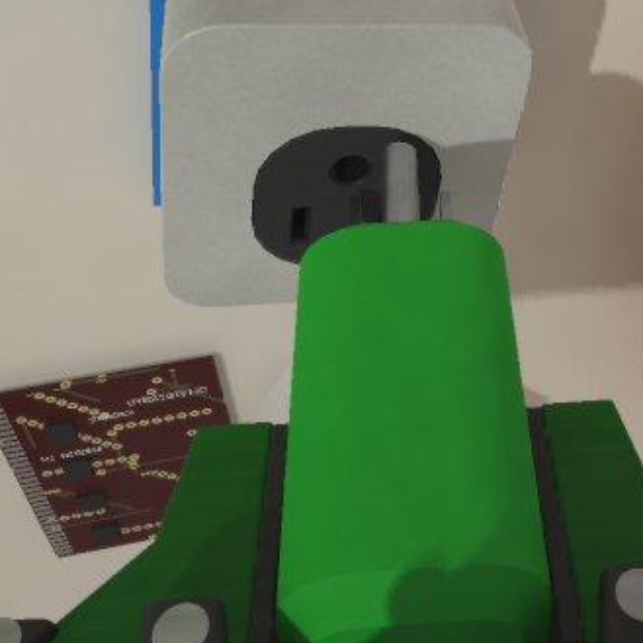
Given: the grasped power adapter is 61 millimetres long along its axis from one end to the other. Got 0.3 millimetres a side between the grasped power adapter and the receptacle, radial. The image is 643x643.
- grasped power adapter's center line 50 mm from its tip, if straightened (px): [467, 562]

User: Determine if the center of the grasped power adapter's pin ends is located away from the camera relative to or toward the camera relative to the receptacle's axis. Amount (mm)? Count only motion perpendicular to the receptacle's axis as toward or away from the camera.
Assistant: toward, 4.5 mm

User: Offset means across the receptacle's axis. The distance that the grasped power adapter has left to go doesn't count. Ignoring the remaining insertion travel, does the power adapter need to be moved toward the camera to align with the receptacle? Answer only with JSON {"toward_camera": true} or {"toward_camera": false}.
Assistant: {"toward_camera": false}

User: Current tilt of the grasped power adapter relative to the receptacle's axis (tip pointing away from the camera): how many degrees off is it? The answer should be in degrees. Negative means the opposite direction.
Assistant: 2

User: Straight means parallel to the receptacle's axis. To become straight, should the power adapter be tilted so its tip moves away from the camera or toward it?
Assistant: It should be tilted so its tip moves toward the camera.
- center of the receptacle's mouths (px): [347, 199]
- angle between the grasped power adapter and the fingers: 11°

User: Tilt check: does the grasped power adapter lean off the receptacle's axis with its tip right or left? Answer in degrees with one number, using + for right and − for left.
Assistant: 6

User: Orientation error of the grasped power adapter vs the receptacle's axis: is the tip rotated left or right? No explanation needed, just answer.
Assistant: right
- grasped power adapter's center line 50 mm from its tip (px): [413, 563]

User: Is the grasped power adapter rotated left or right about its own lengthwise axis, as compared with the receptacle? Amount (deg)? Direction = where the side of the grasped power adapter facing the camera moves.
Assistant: left, 8°

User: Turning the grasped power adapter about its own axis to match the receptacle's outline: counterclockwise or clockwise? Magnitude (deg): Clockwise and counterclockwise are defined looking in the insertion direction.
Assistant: clockwise, 8°
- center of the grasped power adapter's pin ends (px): [399, 182]
